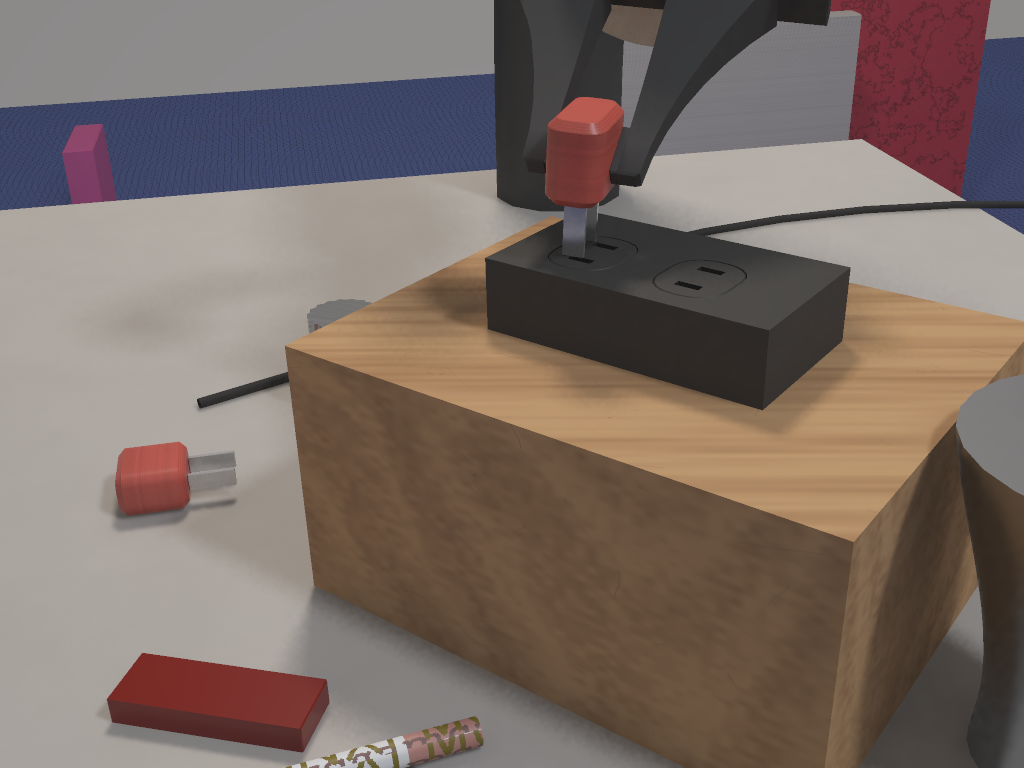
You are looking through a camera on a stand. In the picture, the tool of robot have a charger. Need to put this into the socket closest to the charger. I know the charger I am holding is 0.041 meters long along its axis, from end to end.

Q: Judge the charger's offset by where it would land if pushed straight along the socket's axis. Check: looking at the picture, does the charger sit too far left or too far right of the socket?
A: Too far left
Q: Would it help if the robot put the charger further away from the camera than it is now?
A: No
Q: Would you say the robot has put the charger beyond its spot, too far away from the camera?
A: Yes
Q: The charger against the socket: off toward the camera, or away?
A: away
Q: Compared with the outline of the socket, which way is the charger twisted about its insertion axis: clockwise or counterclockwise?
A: It's twisted counterclockwise.
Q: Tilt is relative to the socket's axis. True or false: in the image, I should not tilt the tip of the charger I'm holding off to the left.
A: True
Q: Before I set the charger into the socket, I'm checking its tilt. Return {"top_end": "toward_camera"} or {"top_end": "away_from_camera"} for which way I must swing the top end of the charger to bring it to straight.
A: {"top_end": "away_from_camera"}
